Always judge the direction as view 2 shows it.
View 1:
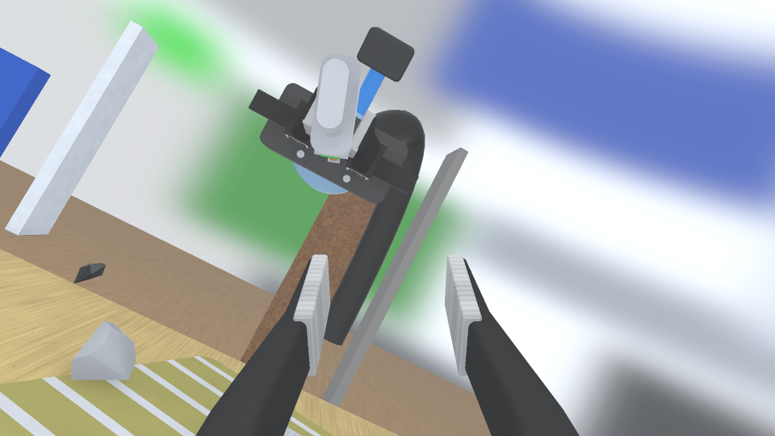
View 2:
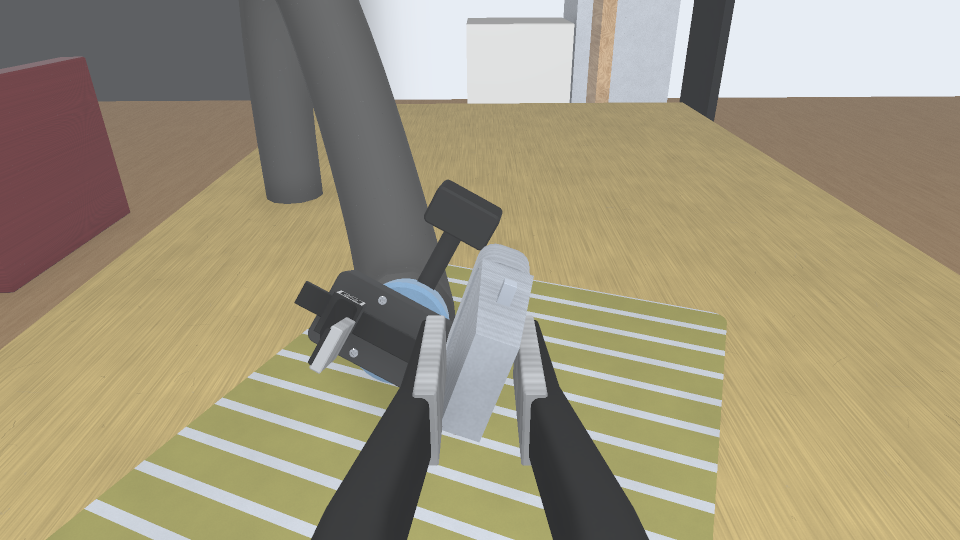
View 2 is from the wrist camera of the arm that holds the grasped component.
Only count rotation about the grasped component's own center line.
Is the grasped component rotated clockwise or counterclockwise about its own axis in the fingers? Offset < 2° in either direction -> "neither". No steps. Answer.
Clockwise
